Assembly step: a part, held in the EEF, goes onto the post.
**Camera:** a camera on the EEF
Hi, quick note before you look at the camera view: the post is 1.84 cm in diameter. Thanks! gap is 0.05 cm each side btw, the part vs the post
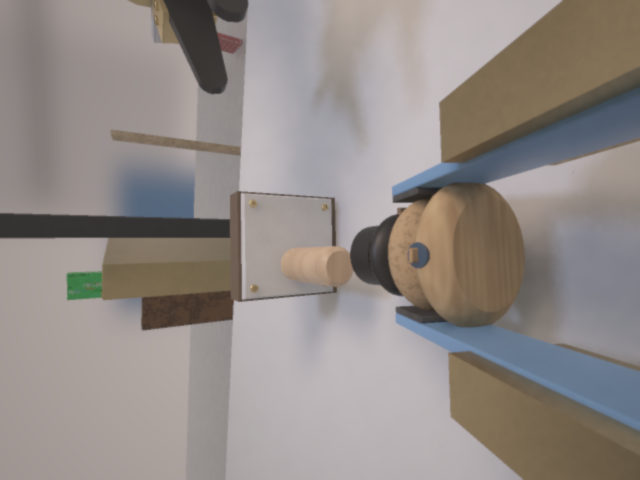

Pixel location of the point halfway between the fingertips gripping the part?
[418, 253]
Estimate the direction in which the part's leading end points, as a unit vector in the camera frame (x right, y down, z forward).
[-0.51, 0.06, 0.86]
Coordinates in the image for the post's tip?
[339, 266]
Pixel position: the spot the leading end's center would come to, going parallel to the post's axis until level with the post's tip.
[344, 255]
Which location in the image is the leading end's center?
[373, 255]
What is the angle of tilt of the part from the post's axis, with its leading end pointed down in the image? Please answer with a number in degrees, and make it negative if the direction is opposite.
1
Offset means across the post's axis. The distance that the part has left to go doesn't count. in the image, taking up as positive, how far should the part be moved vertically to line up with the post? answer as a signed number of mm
-5.2 mm
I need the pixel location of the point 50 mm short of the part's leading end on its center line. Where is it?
[488, 253]
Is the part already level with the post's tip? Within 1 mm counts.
no
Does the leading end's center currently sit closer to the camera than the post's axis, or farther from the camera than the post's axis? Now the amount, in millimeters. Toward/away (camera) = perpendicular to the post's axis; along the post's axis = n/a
farther, 2.3 mm
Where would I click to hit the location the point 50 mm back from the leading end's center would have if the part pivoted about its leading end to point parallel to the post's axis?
[487, 255]
